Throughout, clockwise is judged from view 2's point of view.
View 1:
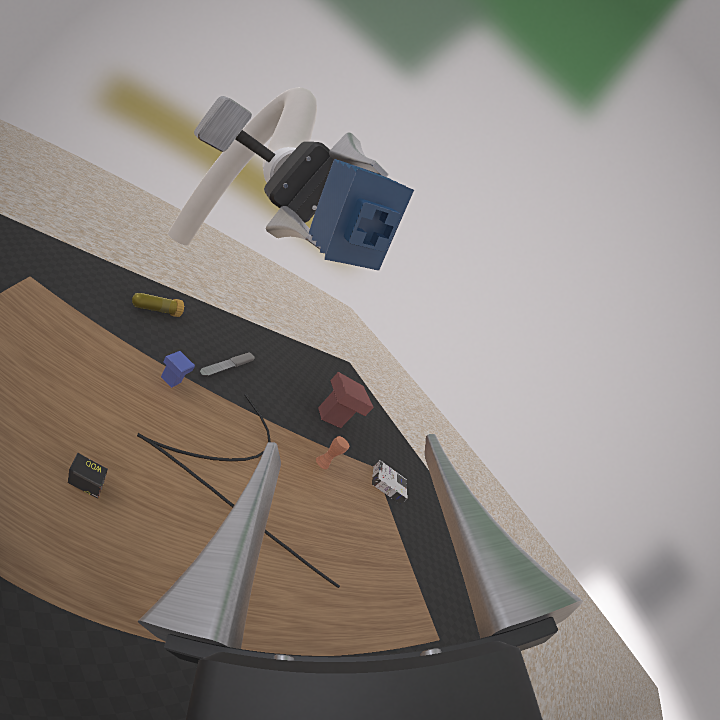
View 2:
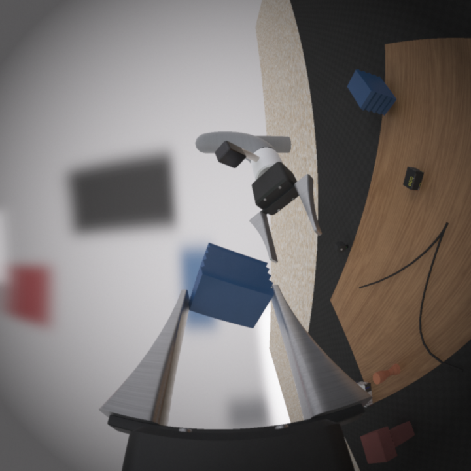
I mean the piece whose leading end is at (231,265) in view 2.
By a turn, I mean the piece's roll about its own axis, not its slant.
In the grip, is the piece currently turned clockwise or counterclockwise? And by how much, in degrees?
23° clockwise
